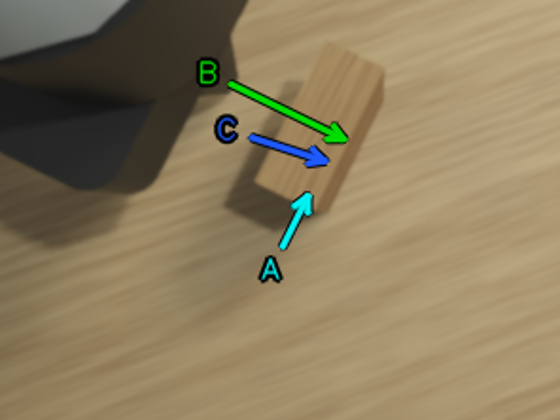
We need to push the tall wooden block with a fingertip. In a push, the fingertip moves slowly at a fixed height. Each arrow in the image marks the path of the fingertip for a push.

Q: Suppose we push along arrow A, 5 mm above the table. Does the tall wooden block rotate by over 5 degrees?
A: No

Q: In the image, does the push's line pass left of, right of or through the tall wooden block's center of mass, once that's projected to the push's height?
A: Through it

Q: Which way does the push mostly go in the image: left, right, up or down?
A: up

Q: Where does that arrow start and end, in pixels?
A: From (282, 246) to (307, 196)
